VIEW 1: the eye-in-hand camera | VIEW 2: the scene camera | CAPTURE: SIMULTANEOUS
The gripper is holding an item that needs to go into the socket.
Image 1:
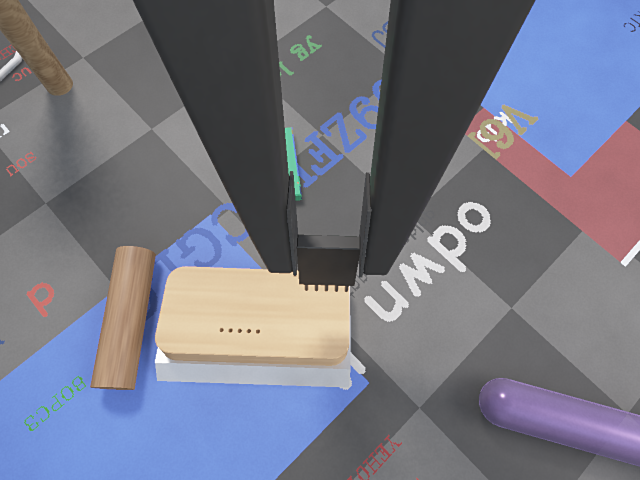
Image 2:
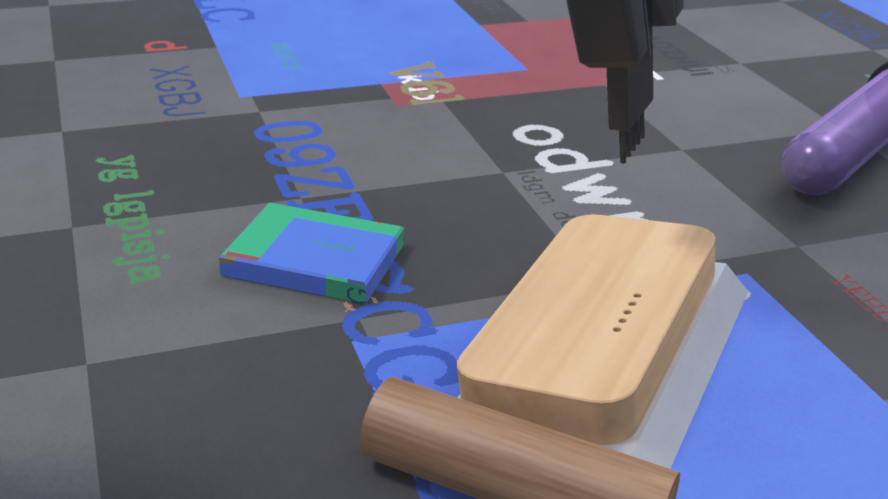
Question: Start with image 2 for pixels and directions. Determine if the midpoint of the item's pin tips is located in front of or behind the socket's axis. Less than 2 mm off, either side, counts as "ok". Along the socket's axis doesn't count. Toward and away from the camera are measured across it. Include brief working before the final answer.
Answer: Image 2: leading end at (632, 149), socket at (627, 311)
Image 1: leading end at (326, 289), socket at (239, 330)
Let g be the gap along the axis, d the offset away from image 2's camera, and s the offset to the right in image 2
s ≈ 1.9 mm
In image 2 it looks 36.3 mm out along the axis: 0.86 g + 0.52 d = 36.3
In image 1 it looks 32.8 mm across the axis (right is positive): 0.99 d - 0.11 s = 32.8
Solving: g = 22.0 mm, d = 33.3 mm
=> behind
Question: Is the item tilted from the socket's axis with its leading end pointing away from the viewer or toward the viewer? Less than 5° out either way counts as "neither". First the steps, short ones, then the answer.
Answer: If it were straight, the item would be seen about 67° from end-on
It's seen about 66° from end-on
Its tail end leans 67 - 66 = 1° toward the viewer, so its leading end points away from the viewer
=> neither
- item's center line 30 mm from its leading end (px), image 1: (328, 248)
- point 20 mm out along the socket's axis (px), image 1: (232, 311)
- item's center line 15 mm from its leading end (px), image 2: (631, 86)
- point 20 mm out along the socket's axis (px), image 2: (625, 225)
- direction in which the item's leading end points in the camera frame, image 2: [0.11, 0.87, 0.48]
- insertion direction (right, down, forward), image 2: [0.10, 0.88, 0.46]
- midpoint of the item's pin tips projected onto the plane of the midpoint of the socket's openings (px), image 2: (634, 237)
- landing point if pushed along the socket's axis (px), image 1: (324, 313)
